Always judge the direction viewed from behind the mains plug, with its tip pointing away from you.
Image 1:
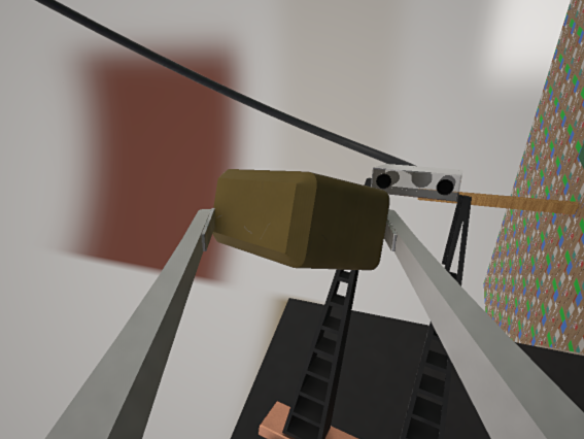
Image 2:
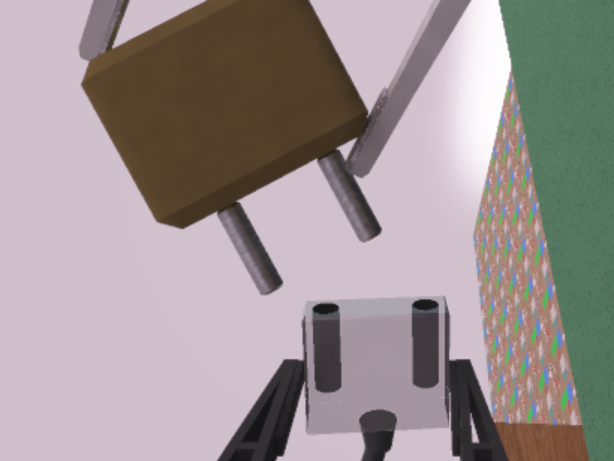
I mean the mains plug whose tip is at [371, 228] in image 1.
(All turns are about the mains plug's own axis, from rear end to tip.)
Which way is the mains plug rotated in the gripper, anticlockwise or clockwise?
Clockwise
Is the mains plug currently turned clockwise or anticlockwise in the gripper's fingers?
Clockwise
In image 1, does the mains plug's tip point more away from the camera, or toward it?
Away
